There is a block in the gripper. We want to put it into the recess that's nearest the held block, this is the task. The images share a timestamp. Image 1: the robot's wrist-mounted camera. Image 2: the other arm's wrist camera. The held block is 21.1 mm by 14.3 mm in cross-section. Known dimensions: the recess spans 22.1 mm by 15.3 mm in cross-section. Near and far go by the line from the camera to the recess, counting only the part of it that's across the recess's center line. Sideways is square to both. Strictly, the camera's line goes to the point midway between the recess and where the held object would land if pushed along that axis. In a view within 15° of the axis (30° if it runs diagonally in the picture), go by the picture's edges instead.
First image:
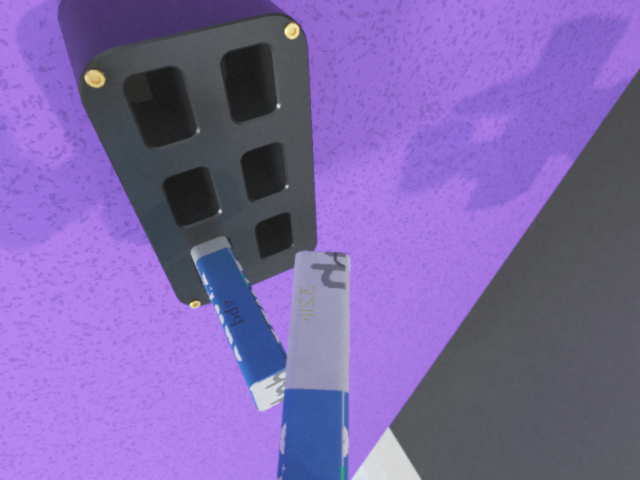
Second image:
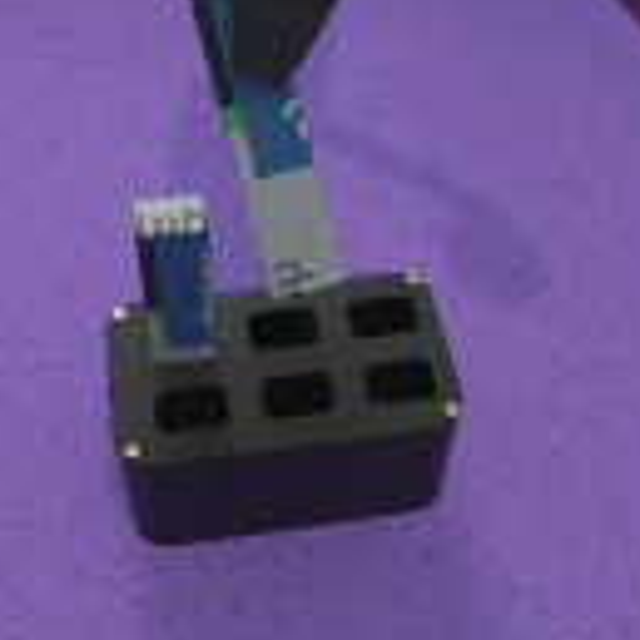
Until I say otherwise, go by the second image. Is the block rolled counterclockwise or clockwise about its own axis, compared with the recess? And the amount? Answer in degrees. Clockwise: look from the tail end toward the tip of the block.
0.0 degrees
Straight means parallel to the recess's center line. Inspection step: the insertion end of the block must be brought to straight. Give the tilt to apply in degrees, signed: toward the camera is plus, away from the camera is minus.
-28.6°
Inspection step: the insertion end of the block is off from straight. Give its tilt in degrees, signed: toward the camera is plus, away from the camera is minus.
28.6°
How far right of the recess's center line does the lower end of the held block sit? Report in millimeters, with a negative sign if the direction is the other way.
1
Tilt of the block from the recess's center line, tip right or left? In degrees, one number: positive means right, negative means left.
15.3
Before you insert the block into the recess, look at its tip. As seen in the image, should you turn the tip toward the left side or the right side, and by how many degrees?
The left side, 15.3 degrees
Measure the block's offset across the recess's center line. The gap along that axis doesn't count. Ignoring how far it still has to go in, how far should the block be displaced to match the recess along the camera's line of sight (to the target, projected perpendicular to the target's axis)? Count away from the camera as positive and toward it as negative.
-4 mm
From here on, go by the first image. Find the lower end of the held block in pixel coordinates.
[322, 269]
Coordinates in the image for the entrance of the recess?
[265, 173]
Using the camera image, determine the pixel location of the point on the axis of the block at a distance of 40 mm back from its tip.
[315, 424]
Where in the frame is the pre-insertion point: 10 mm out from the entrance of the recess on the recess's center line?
[277, 190]
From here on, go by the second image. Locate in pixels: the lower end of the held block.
[305, 283]
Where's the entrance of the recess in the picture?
[296, 394]
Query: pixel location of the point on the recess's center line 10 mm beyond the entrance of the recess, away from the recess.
[297, 376]
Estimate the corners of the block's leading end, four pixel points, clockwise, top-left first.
[266, 284], [338, 265], [345, 282], [270, 302]
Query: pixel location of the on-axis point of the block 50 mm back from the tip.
[261, 113]
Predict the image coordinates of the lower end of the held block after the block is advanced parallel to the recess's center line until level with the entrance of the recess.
[302, 383]
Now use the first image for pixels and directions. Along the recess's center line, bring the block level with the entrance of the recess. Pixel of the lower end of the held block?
[255, 172]
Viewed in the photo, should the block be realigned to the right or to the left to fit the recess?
Right
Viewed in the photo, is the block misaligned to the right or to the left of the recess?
Left
